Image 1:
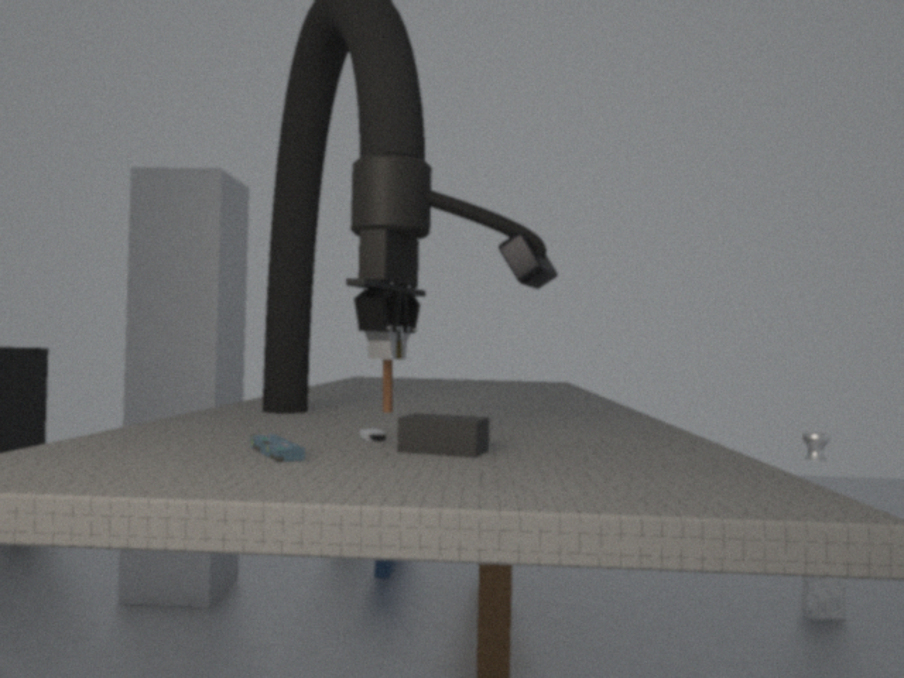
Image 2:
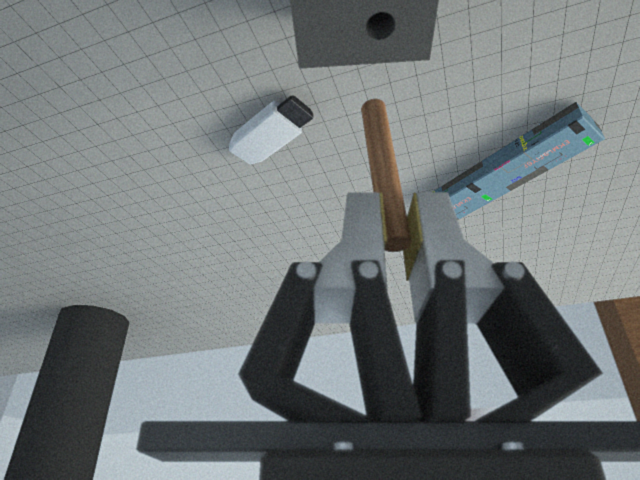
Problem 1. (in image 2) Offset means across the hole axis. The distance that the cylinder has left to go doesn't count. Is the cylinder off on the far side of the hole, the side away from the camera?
Yes
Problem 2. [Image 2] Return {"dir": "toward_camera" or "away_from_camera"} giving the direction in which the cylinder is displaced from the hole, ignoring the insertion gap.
{"dir": "away_from_camera"}
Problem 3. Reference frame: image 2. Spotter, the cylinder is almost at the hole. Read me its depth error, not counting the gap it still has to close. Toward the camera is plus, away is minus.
-29.3 mm
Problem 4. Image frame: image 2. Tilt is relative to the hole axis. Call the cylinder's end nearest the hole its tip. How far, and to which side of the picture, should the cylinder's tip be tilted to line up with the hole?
3° to the right
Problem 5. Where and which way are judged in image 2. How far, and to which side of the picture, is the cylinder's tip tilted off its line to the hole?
3° to the left
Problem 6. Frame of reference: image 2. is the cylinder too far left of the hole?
yes
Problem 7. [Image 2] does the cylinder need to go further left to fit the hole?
no
